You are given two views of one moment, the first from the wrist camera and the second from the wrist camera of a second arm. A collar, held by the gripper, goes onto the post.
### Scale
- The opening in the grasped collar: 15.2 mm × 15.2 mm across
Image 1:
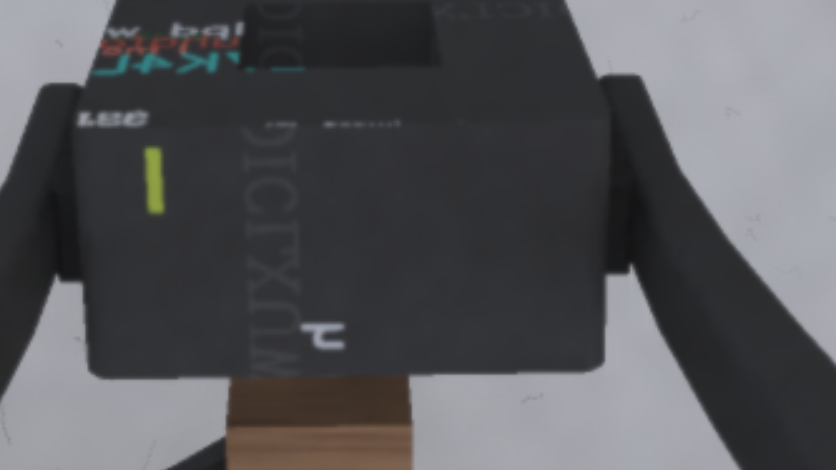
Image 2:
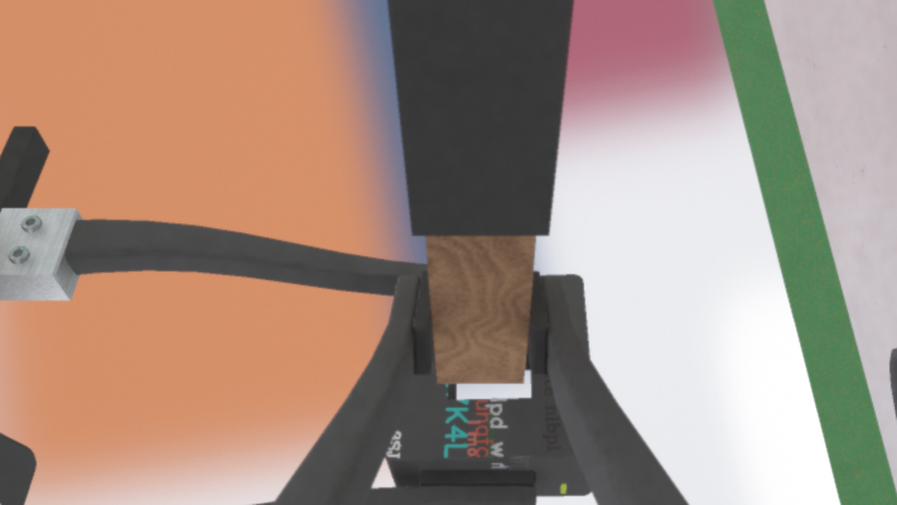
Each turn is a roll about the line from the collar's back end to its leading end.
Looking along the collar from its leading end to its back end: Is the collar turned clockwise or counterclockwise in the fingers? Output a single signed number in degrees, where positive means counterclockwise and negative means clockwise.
0
